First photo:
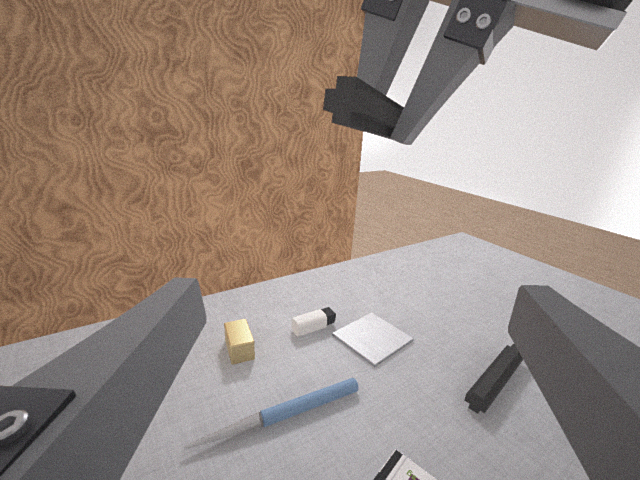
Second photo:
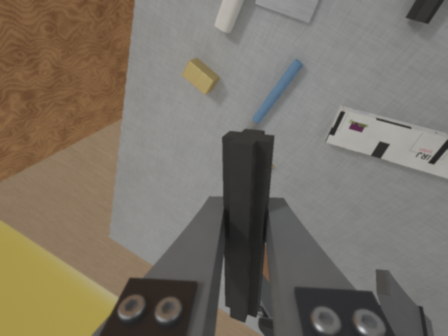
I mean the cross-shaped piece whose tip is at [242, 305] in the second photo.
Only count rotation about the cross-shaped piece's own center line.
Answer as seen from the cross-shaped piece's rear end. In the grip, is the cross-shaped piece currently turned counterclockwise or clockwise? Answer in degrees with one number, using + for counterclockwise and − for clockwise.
-17
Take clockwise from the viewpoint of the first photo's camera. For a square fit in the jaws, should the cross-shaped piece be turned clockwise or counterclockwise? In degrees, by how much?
clockwise, 17 degrees
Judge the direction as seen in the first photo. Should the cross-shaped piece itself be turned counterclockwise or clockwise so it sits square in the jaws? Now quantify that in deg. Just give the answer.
clockwise, 17 degrees
